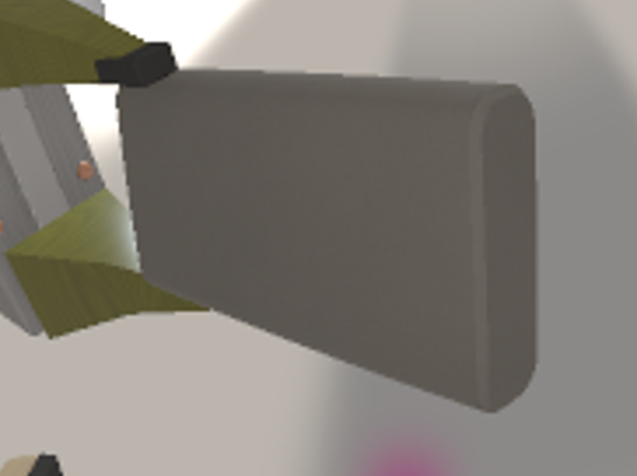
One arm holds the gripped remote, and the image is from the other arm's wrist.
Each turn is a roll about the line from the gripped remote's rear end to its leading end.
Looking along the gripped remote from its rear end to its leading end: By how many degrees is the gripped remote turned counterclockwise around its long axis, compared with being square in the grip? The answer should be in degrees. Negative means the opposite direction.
15
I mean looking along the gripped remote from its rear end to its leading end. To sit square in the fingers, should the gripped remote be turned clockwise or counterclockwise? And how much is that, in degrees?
15° clockwise
